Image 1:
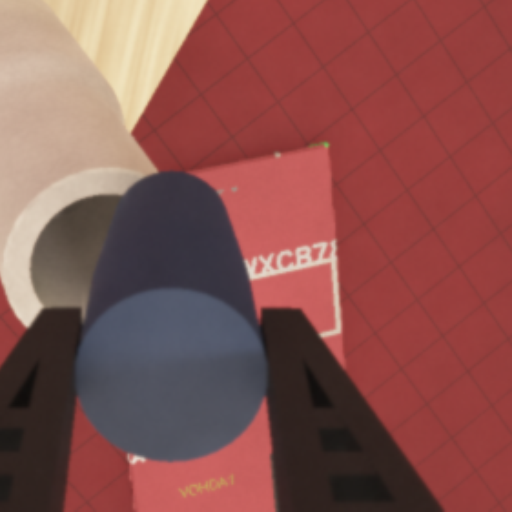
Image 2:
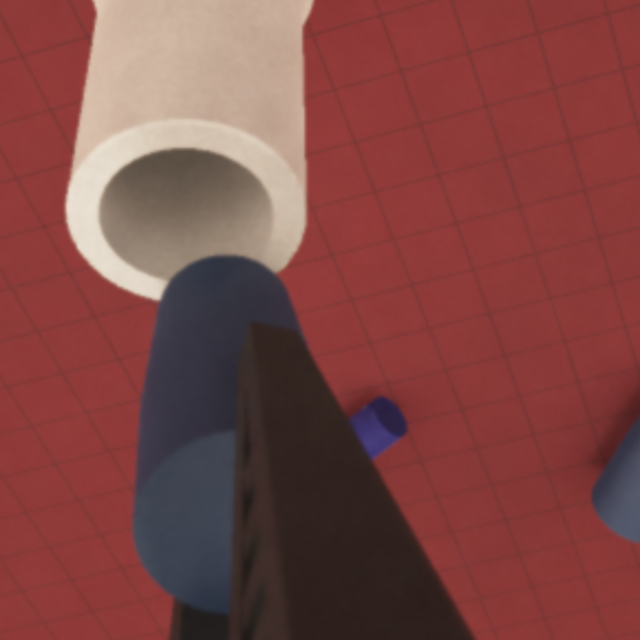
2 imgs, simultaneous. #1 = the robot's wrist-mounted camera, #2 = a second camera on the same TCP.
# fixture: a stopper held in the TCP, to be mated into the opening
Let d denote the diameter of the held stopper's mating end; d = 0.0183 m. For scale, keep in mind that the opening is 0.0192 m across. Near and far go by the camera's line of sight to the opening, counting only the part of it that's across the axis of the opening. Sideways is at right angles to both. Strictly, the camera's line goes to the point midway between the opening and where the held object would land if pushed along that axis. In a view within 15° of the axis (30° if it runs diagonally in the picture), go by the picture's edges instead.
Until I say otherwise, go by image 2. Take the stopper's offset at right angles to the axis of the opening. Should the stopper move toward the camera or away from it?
toward

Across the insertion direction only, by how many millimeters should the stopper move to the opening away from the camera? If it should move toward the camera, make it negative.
-9.2 mm

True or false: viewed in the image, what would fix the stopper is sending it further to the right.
False

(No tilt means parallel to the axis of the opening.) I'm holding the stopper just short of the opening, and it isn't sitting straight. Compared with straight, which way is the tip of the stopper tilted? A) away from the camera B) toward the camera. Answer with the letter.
A

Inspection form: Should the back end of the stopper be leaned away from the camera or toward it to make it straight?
The back end should be leaned 15° away from the camera.

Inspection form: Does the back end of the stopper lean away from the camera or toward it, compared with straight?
The back end leans 15° toward the camera.

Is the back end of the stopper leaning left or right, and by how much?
Right, 3°

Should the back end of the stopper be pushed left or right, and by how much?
Left, 3°
